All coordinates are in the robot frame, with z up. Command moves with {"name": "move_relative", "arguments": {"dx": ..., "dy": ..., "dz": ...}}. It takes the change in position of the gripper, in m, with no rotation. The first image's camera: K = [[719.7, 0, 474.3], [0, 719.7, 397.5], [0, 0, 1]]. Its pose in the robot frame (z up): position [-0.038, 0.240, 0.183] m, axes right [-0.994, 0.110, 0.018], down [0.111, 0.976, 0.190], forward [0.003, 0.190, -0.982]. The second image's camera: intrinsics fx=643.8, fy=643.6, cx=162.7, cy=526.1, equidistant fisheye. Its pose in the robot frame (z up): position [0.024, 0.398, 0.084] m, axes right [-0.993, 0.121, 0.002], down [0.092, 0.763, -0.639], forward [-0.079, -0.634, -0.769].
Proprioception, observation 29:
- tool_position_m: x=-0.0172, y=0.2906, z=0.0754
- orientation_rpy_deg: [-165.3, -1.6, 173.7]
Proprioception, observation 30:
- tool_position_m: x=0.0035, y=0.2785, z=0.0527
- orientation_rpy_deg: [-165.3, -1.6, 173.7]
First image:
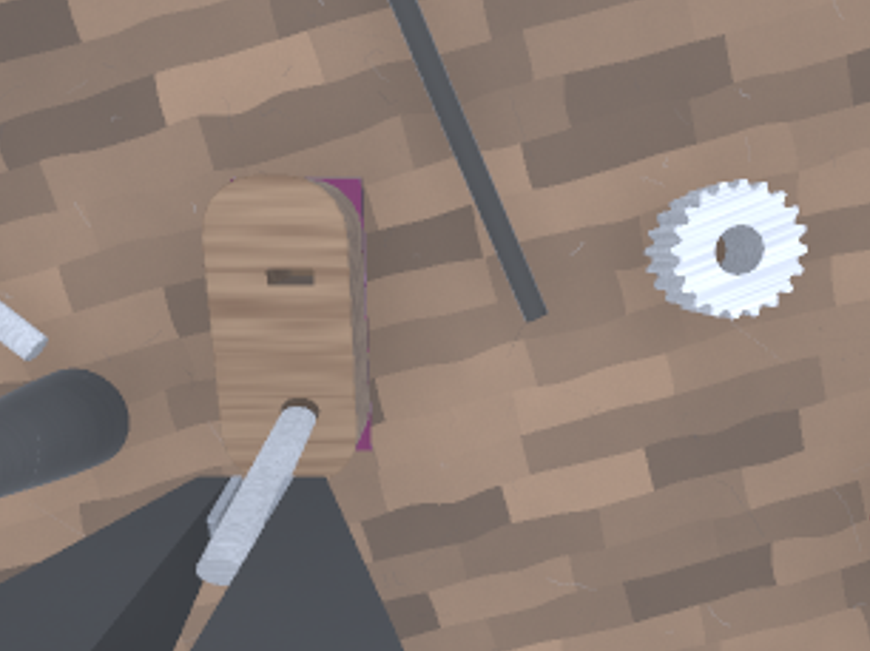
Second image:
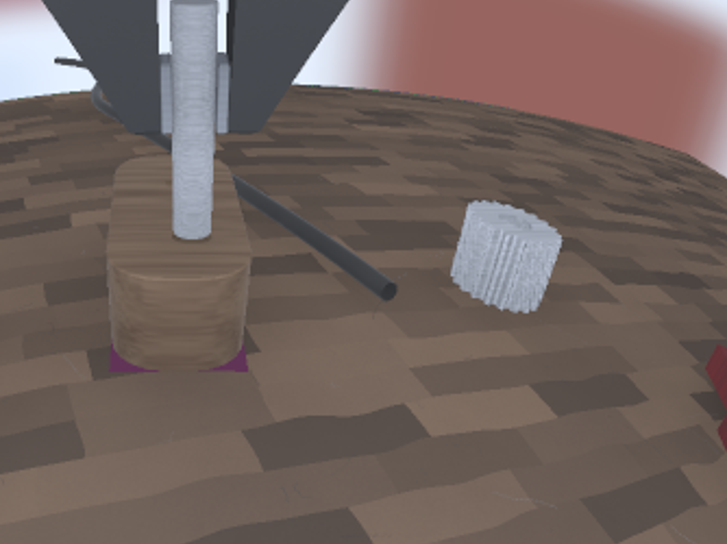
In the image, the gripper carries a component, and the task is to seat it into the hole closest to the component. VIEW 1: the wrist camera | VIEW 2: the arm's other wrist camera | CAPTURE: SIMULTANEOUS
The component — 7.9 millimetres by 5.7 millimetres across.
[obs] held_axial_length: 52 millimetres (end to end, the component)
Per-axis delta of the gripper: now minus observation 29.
x=0.0207, y=-0.0121, z=-0.0227
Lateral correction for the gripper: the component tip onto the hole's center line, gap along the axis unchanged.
{"name": "move_relative", "arguments": {"dx": -0.0001, "dy": -0.0010, "dz": 0.0001}}
